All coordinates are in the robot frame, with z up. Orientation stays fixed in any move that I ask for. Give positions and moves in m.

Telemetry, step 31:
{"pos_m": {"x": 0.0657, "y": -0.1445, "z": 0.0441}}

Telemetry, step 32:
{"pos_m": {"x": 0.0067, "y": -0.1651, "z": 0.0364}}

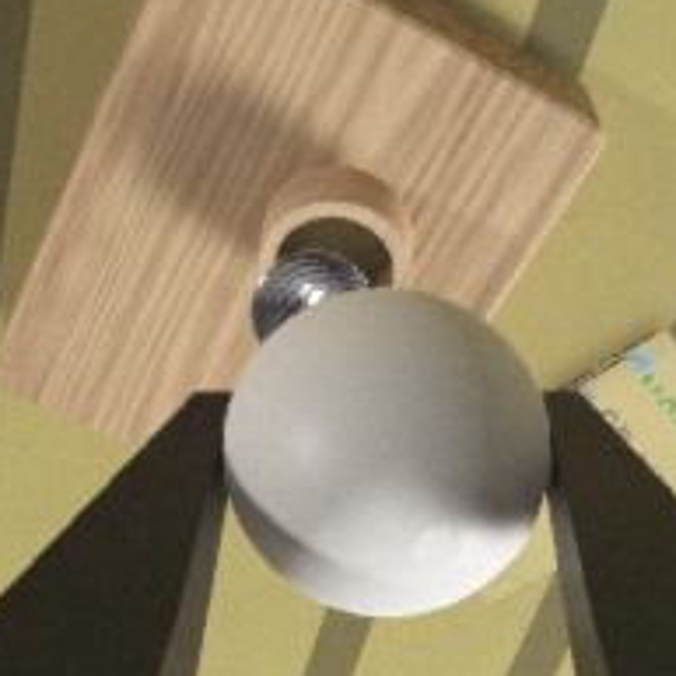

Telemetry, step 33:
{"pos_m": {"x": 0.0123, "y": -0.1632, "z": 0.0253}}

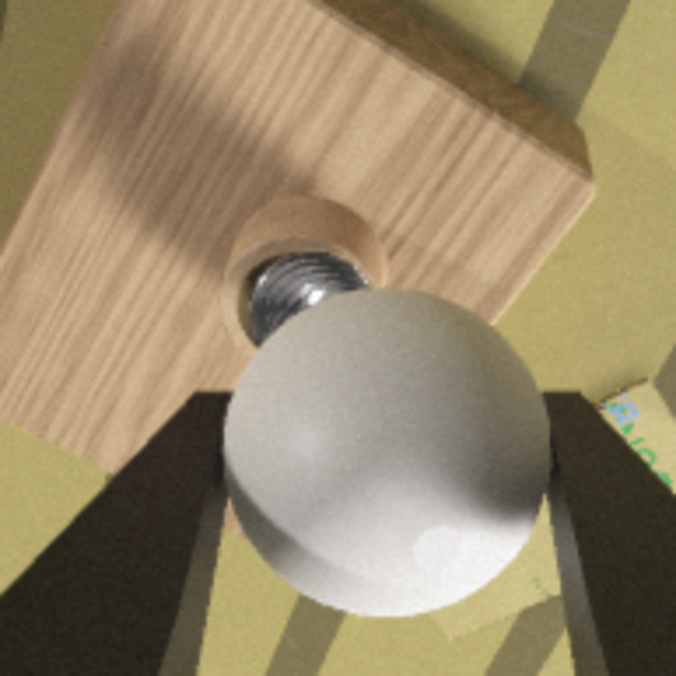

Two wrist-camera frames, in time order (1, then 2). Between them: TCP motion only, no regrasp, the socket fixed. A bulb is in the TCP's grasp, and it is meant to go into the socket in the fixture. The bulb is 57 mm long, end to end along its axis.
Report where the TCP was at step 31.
{"x": 0.0657, "y": -0.1445, "z": 0.0441}
